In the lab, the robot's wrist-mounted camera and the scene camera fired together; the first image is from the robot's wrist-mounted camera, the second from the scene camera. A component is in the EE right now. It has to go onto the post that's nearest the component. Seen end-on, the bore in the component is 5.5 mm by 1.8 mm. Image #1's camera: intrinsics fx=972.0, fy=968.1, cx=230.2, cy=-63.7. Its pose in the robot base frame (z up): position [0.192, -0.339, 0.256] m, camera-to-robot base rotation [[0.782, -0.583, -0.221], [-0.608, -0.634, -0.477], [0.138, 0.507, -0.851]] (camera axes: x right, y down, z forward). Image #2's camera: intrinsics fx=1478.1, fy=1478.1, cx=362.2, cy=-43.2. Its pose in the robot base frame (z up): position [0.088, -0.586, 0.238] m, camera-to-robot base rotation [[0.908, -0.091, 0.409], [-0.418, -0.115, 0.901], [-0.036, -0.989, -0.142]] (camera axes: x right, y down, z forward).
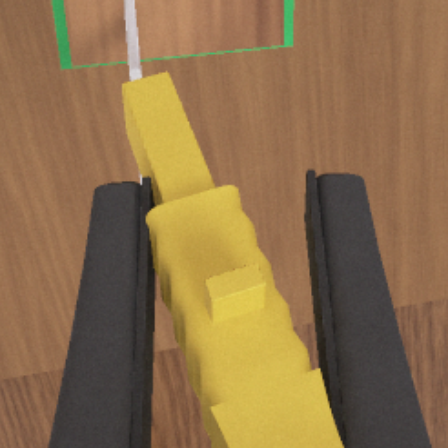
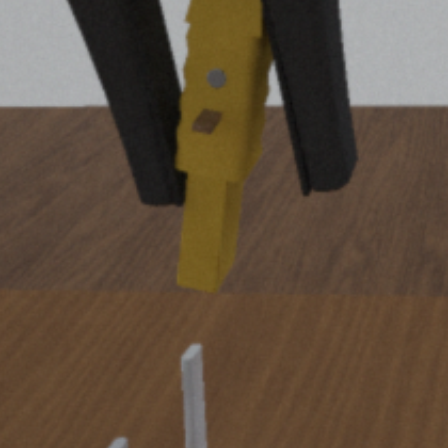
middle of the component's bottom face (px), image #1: (146, 102)
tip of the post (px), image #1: (136, 84)
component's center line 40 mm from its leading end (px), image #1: (271, 433)
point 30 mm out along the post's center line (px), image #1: (152, 271)
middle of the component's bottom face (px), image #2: (205, 273)
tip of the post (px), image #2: (191, 351)
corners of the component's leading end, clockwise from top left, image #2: (196, 252), (235, 261), (215, 295), (175, 286)
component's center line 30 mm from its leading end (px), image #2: (227, 74)
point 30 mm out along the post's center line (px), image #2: (179, 135)
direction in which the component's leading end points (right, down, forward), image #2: [-0.13, 0.93, 0.33]
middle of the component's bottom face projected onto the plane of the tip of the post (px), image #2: (209, 338)
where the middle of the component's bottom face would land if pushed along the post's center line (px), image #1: (141, 54)
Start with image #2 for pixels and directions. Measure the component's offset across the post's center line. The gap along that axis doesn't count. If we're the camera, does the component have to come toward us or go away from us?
toward us
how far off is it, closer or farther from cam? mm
farther, 4 mm
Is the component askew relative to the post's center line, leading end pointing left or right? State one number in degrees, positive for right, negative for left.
-8
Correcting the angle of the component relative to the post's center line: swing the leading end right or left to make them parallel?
right
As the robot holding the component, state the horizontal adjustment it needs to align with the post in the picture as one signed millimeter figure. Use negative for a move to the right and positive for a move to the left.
+3 mm
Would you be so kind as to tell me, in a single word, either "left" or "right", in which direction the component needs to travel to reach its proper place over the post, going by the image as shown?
left
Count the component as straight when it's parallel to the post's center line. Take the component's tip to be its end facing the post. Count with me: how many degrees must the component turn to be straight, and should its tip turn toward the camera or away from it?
13 degrees, toward the camera.
